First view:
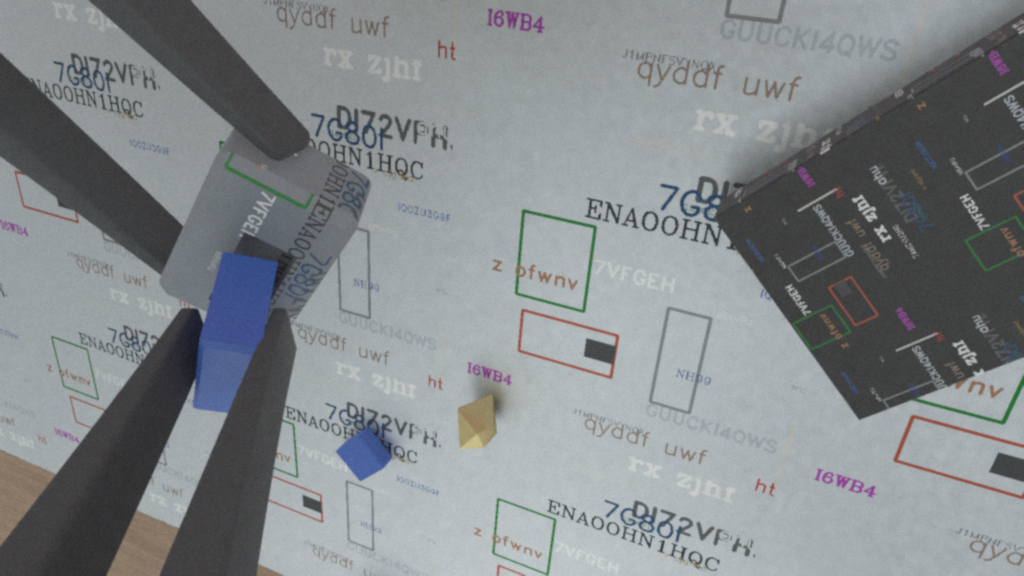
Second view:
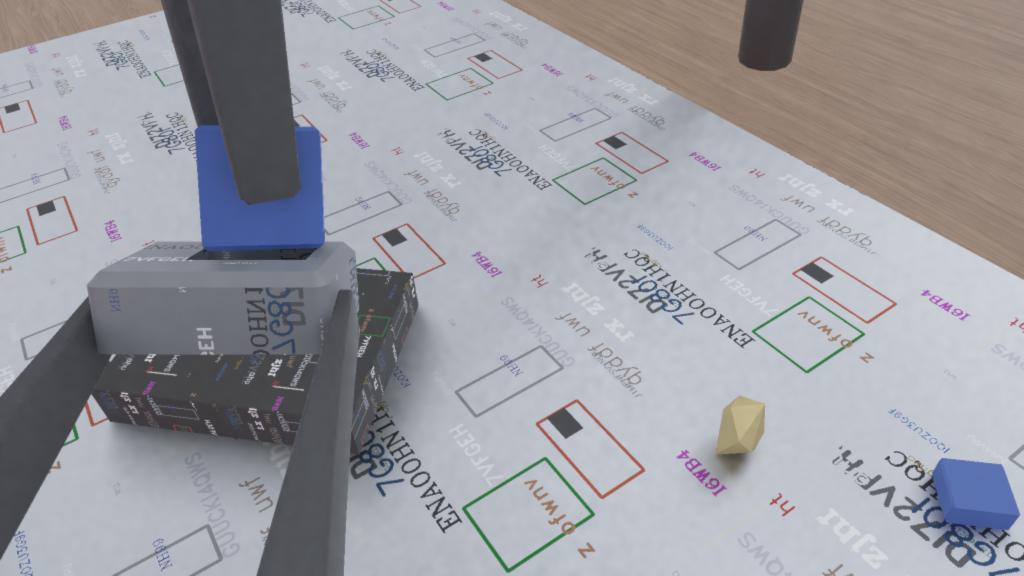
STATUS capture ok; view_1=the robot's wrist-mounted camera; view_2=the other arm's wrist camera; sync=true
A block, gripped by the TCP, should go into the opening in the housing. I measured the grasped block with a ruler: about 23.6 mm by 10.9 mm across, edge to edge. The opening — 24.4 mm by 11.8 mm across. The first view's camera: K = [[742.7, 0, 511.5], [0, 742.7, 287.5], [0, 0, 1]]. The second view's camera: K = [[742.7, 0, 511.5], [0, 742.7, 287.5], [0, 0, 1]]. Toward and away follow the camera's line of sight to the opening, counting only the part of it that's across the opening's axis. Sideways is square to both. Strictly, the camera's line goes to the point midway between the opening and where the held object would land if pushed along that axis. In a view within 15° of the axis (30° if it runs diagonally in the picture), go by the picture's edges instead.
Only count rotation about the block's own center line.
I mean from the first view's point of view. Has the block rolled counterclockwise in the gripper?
No
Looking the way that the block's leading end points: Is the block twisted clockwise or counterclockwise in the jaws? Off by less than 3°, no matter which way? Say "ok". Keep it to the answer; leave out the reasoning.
Clockwise
